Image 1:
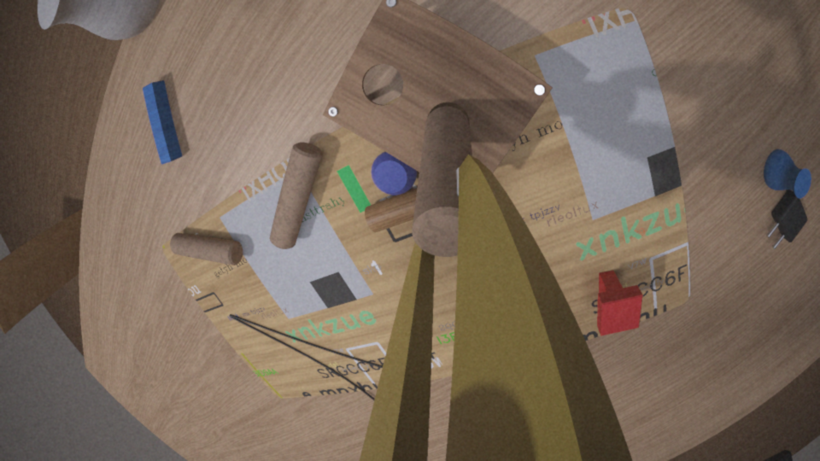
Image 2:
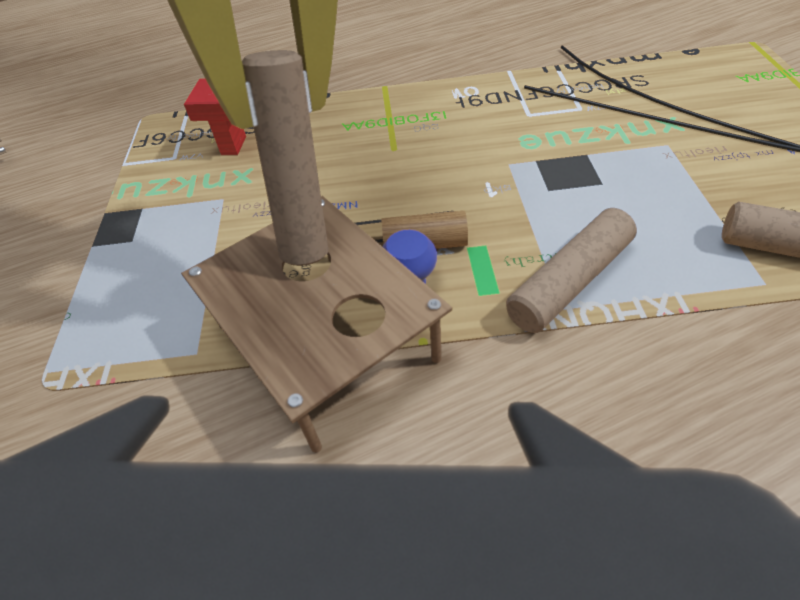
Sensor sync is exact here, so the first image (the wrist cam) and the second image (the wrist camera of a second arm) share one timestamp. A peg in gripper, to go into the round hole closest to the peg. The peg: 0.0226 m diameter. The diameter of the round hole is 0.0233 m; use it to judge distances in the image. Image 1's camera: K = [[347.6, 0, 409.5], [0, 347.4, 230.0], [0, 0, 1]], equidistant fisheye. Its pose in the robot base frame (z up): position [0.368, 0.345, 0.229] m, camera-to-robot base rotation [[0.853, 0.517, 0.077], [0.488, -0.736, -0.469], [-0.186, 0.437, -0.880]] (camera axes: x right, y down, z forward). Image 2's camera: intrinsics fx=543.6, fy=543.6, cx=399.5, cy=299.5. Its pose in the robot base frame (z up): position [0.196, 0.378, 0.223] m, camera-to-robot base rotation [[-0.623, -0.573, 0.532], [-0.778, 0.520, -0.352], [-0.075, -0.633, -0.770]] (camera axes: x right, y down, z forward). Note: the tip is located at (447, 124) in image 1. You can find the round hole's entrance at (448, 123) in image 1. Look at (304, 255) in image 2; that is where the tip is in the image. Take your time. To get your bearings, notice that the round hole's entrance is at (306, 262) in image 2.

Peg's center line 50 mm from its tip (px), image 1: (446, 176)
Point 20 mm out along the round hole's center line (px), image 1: (444, 129)
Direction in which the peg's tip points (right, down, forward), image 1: [0.09, -0.68, 0.73]
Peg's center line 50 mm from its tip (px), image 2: (286, 148)
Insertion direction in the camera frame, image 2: [0.07, 0.63, 0.77]
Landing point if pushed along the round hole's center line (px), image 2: (306, 262)
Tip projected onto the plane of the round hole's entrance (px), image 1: (447, 123)
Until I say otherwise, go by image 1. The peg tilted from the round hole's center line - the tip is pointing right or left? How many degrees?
Left, 5.1°
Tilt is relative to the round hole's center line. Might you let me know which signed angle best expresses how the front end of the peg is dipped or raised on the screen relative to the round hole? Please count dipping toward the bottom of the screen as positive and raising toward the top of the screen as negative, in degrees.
-16.2°
